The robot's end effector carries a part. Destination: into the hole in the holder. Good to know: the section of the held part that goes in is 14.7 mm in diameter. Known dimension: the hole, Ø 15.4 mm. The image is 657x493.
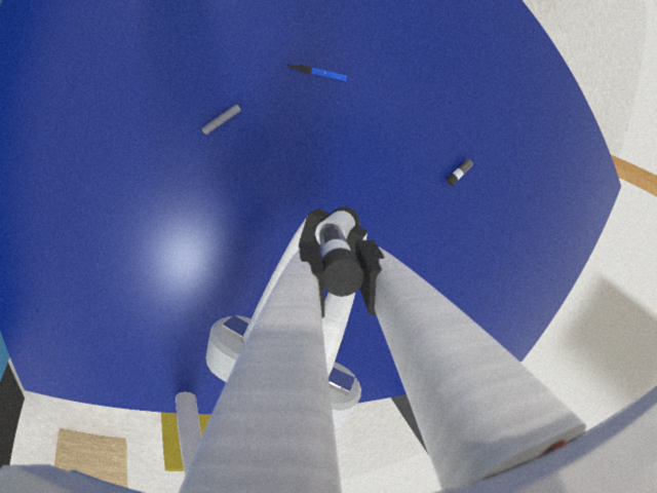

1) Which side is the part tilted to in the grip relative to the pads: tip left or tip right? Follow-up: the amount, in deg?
0°
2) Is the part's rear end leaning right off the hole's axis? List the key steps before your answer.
Tip at [331, 235]
50 mm back along its center line: [340, 268]
If it were straight, that would be at [299, 265]
The difference has a component of 38.8 px right
At about 2.08 px/mm, that's 38.8 / 2.08 = 18.7 mm
Its rear end leans asin(18.7 / 50) = 22° that way, so its tip points left
Final answer: yes
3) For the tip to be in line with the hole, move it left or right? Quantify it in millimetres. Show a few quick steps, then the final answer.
Tip at [331, 235], hole at [330, 235]
Gap along the axis ≈ 5.0 mm
Pushed straight in, it lands at [333, 233]
Its miss has a component of 3.2 px right
Scale that way ≈ 1.54 px/mm
Offset = 3.2 / 1.54 = 2.1 mm
Final answer: left, 2.1 mm
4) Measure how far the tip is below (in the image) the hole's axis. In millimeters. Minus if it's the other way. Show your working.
Tip at [331, 235], hole at [330, 235]
Gap along the axis ≈ 5.0 mm
Pushed straight in, it lands at [333, 233]
Its miss has a component of 2.2 px up in the image
Scale that way ≈ 1.53 px/mm
Offset = 2.2 / 1.53 = 1.4 mm
Final answer: -1.4
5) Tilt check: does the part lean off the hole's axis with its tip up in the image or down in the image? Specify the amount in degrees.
up, 1°
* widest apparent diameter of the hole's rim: 25 px
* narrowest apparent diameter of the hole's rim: 22 px
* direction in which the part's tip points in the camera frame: [-0.08, -0.34, 0.94]
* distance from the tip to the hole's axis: 2.6 mm
